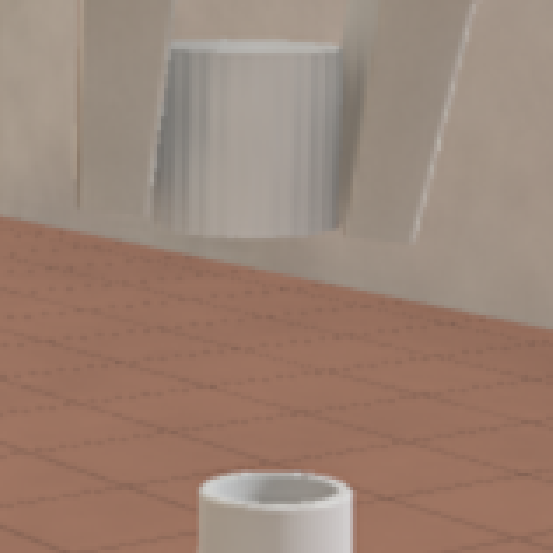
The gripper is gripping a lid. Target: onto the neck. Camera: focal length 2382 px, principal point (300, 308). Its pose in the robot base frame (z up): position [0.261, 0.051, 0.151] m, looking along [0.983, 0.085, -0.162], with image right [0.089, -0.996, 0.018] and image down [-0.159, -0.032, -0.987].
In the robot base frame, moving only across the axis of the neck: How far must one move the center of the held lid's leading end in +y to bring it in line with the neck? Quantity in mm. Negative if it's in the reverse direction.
-6.4
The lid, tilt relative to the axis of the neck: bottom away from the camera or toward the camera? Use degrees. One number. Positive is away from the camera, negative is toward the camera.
1
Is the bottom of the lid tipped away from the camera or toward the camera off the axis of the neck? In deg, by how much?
1 deg away
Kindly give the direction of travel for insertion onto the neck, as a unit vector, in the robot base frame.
[0.00, 0.00, -1.00]
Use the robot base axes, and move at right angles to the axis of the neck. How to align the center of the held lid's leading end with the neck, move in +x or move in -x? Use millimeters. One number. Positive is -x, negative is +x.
31.6
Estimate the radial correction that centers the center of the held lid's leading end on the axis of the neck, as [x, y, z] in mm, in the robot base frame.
[-31.6, -6.4, 0.0]
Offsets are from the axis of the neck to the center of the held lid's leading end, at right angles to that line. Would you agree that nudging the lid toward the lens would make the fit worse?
No
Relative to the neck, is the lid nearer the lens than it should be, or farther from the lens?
Farther
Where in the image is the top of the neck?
(276, 488)
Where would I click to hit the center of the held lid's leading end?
(245, 223)
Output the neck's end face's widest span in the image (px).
153
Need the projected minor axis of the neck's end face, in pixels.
36
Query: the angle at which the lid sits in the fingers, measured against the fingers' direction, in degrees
12
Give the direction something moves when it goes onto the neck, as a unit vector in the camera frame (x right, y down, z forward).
[-0.02, 0.99, 0.16]
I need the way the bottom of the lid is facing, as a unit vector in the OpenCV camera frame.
[-0.02, 0.98, 0.18]
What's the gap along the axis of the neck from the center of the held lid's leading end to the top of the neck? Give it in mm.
18.4 mm
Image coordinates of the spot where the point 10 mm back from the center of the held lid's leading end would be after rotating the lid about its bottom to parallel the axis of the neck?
(247, 120)
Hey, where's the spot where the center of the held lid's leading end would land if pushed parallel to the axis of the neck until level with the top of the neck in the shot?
(242, 410)
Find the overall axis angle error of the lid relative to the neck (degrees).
1
